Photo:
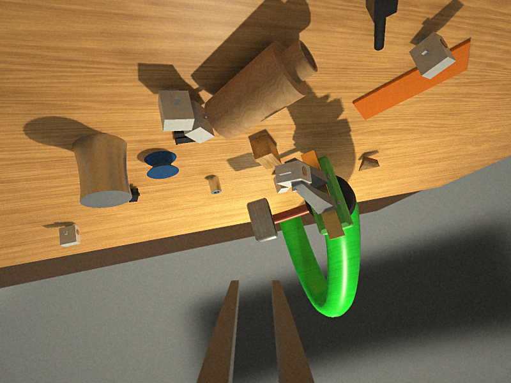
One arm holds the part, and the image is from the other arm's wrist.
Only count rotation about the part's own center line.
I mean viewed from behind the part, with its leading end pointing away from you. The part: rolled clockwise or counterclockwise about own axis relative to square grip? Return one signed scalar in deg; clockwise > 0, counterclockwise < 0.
-12
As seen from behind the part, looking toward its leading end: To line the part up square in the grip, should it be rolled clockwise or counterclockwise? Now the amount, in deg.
12° clockwise
